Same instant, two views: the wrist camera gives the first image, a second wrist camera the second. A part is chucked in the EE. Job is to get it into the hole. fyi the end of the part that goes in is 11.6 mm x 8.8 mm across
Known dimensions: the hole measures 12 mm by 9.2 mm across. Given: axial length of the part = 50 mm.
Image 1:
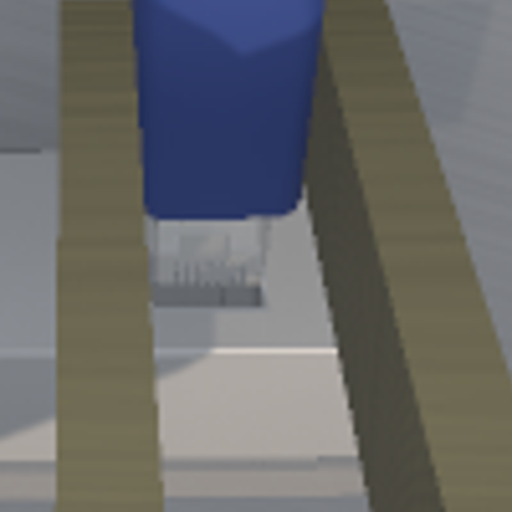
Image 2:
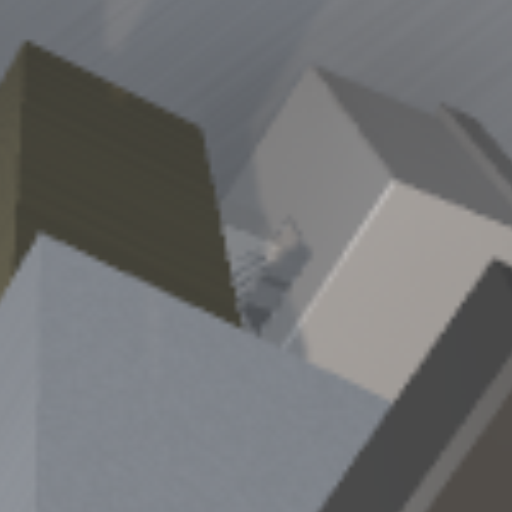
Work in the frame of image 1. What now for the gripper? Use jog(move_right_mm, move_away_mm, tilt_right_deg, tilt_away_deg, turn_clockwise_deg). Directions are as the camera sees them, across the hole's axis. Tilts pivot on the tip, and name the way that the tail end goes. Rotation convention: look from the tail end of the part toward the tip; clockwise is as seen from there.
jog(0.0, 0.0, 0, 0, 0)
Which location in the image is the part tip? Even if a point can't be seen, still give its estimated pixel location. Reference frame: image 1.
(207,259)
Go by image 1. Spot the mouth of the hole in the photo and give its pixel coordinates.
(205,280)
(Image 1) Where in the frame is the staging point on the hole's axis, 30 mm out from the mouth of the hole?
(218,99)
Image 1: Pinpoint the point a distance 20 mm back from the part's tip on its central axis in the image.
(215,140)
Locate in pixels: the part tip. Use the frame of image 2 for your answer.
(247,268)
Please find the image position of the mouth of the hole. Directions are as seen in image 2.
(273,278)
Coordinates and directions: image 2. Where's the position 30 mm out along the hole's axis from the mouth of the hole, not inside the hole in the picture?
(56,200)
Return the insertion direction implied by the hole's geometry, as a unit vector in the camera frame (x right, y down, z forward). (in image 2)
[0.85, 0.38, 0.37]
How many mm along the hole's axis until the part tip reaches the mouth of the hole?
4 mm
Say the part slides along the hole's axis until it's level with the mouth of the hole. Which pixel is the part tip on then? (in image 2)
(272,278)
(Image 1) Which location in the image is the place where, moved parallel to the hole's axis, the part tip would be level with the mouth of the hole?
(205,280)
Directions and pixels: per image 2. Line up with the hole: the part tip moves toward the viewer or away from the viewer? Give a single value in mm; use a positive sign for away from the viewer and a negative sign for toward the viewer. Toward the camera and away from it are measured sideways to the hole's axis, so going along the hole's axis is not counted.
0
